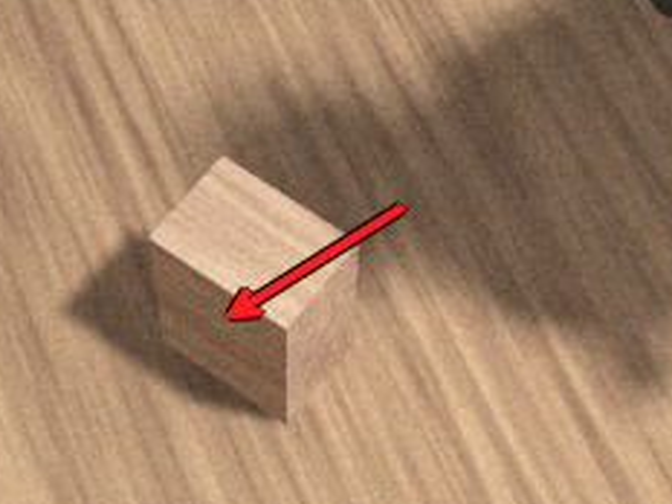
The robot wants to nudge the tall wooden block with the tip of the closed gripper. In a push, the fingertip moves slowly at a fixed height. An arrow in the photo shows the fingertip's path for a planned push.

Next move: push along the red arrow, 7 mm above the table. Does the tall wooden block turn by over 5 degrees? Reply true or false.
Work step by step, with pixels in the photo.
The push goes from [400, 208] to [232, 314].
In the photo, it goes mostly left.
The center of mass is at [255, 294]. Projected to the push's height, it's at [257, 332].
The push's line passes above the center of mass.
Pushing left, above the center of mass, turns it counterclockwise.
Answer: true
